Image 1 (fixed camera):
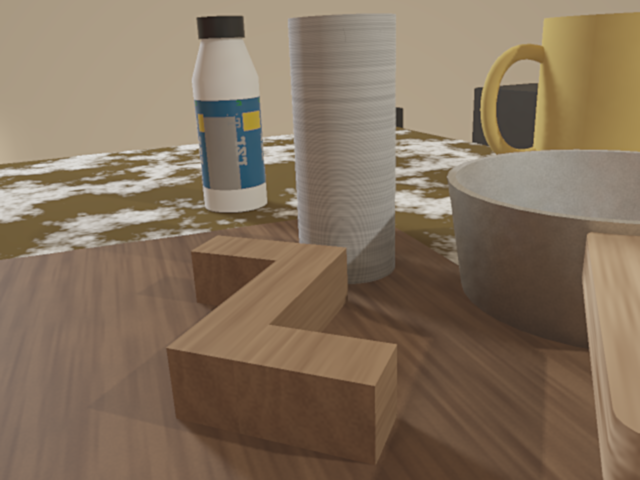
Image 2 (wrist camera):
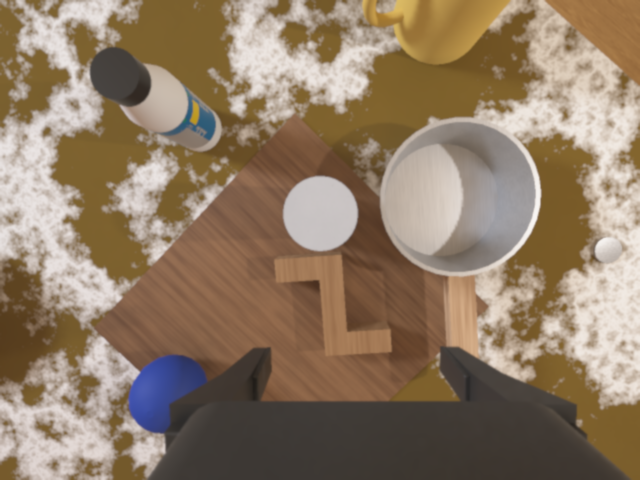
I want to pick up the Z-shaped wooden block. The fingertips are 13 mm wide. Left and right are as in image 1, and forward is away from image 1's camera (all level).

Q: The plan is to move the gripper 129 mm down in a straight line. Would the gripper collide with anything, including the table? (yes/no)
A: no
